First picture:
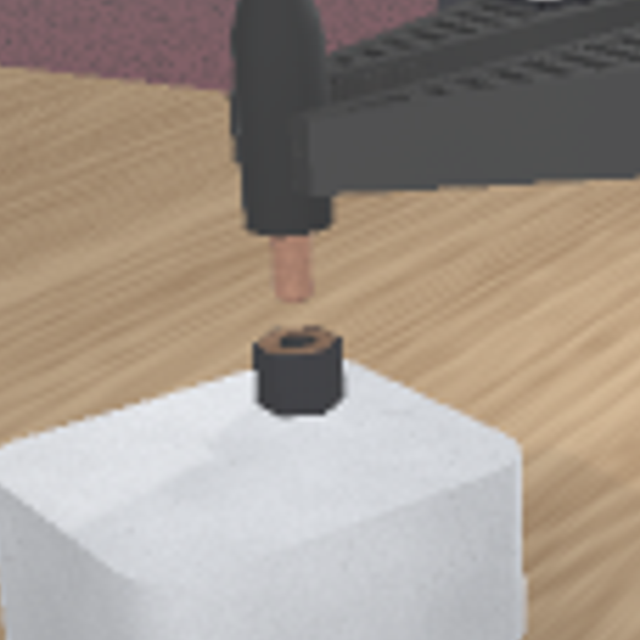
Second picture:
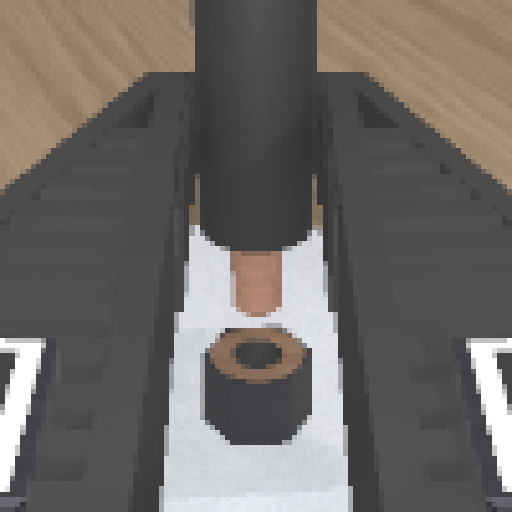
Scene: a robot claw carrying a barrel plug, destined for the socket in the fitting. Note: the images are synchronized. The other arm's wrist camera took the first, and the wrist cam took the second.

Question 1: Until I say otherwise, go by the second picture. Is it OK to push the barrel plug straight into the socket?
Yes. It's lined up and straight, so guide it straight in.

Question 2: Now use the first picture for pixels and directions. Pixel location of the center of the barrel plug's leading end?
(294, 298)

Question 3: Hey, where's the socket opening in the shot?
(297, 341)

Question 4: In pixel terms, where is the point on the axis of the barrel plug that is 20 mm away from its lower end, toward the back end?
(285, 159)

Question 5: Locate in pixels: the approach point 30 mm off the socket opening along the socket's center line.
(283, 132)

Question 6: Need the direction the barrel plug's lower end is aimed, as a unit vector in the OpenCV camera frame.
[0.05, 0.93, 0.35]

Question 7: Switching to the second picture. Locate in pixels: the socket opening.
(257, 353)

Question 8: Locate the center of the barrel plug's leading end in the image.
(257, 307)

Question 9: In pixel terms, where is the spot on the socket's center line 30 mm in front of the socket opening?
(257, 117)

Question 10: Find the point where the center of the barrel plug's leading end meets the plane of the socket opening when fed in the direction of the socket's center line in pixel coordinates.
(257, 353)

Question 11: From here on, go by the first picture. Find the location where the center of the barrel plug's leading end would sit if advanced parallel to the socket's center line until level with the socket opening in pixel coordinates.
(297, 341)

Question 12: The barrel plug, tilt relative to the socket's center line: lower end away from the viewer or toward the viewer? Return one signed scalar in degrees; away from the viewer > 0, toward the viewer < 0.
0.3

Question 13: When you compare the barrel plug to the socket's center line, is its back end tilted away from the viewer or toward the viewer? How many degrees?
Toward, 0.3 degrees
